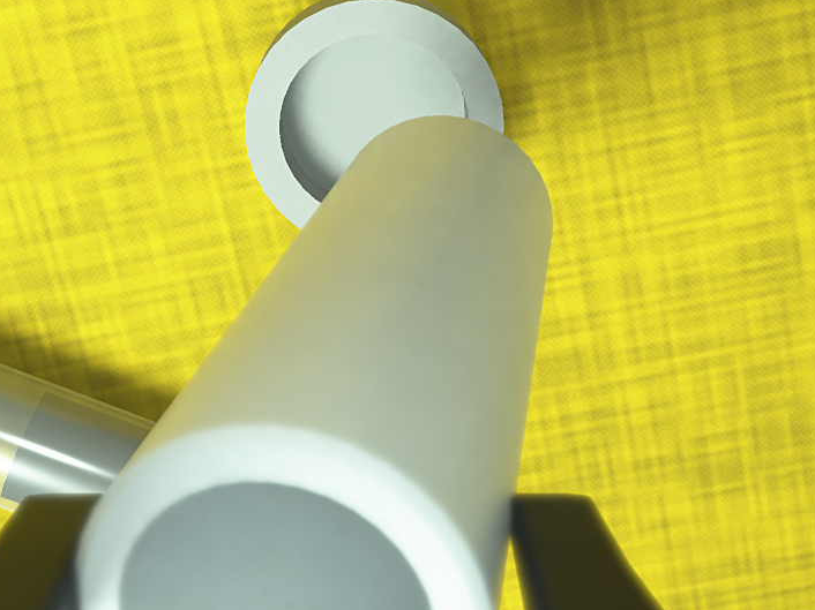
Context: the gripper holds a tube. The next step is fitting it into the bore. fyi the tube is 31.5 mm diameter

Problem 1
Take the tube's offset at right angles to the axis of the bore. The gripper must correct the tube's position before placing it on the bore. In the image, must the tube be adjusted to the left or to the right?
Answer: To the left
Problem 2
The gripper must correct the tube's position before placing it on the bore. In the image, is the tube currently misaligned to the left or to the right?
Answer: To the right
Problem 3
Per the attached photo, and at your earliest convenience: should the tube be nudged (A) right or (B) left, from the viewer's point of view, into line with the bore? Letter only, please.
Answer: B
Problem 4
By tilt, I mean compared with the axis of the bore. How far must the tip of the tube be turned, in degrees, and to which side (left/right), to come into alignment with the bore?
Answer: 11 degrees, left
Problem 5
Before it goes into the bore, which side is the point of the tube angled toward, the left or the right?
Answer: It's angled toward the right.
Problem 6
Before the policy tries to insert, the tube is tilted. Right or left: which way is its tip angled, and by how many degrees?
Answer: Right, 11 degrees
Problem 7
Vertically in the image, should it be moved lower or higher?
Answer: Higher
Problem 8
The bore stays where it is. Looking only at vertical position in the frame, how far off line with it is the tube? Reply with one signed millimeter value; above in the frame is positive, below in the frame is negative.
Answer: -2.5 mm
